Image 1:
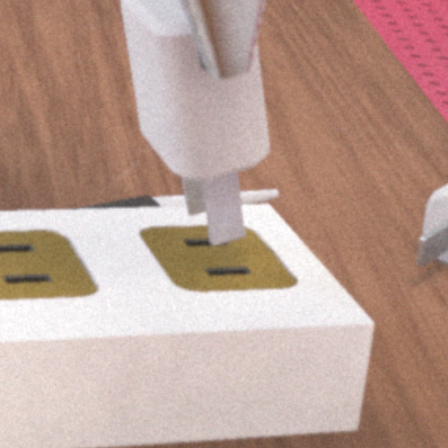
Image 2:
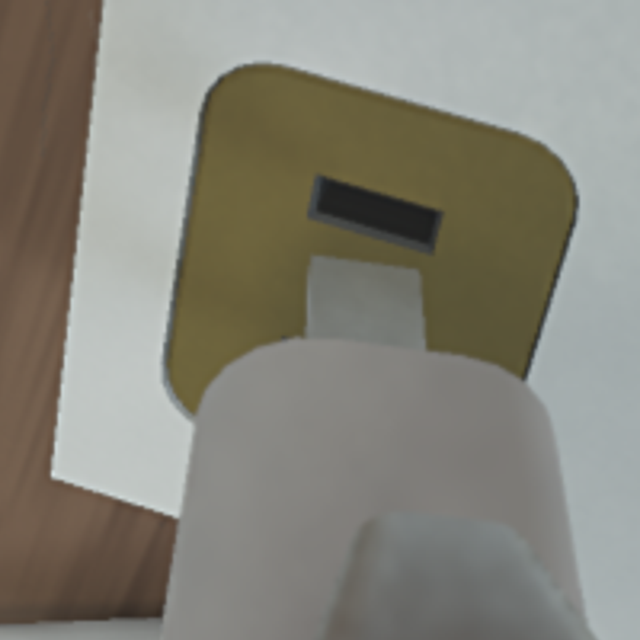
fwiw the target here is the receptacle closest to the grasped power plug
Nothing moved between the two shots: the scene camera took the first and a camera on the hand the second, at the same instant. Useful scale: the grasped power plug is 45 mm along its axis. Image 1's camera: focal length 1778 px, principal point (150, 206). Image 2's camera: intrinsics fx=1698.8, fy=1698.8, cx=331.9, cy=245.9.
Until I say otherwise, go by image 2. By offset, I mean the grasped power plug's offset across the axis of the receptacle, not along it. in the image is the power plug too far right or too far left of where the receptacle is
too far right
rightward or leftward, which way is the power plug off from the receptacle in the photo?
rightward
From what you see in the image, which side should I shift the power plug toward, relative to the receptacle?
The left
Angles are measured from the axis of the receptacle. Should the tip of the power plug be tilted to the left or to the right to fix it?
The tip should be tilted to the right.
